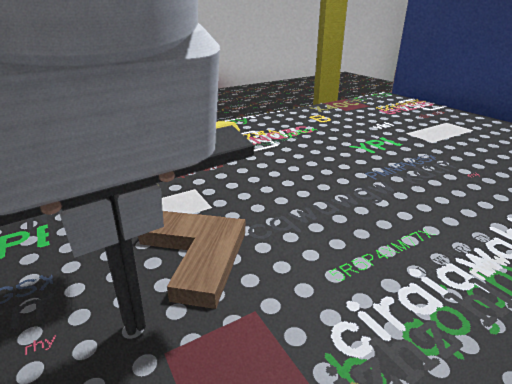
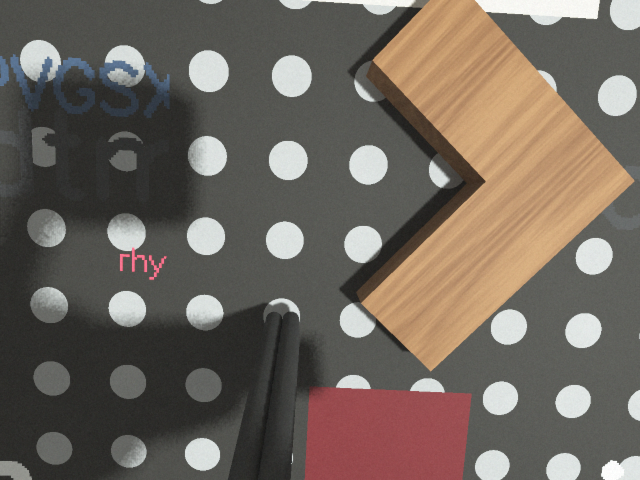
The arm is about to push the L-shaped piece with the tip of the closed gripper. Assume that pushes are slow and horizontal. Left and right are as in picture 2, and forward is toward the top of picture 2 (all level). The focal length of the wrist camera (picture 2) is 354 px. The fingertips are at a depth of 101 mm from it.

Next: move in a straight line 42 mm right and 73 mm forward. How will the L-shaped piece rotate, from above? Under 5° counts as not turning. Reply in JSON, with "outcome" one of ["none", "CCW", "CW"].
{"outcome": "CW"}

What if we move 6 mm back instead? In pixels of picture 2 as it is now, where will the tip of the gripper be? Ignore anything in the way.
[283, 350]

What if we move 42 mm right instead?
[430, 328]

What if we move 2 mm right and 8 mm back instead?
[292, 356]
